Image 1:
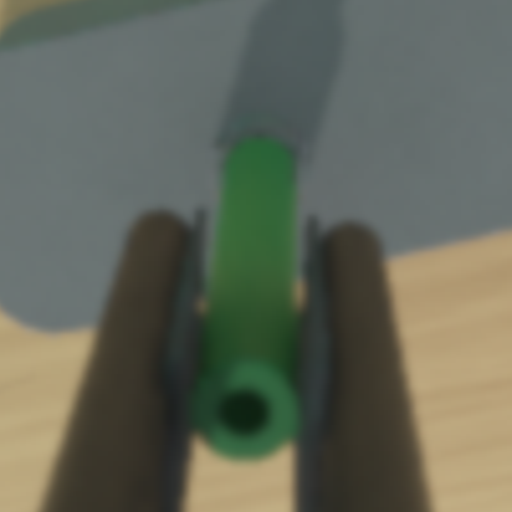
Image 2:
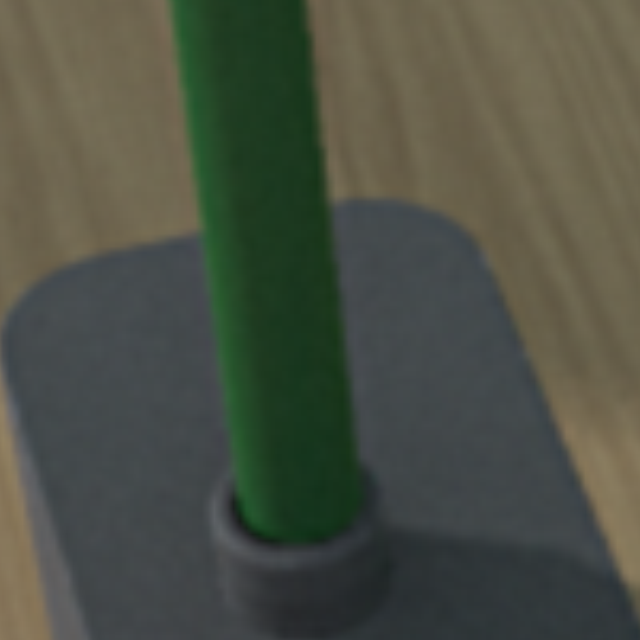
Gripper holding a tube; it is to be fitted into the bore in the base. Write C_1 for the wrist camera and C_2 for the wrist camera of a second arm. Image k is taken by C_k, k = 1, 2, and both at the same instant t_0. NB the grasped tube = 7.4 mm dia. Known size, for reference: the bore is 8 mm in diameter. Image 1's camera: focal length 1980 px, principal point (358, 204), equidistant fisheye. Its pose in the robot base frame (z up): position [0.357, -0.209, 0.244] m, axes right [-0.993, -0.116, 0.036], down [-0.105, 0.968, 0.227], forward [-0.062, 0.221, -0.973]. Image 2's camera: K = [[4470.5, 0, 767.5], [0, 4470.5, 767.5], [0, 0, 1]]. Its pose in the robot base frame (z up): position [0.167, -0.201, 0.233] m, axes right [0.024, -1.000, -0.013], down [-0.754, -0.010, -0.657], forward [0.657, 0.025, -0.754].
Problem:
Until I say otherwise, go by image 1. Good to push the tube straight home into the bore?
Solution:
Yes. It's lined up and straight, so slide it straight in.
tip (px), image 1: (259, 171)
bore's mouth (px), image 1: (259, 173)
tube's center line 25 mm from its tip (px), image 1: (256, 228)
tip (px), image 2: (301, 498)
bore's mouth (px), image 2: (297, 500)
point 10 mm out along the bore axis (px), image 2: (281, 380)
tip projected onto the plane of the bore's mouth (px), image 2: (301, 500)
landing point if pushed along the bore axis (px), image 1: (259, 171)
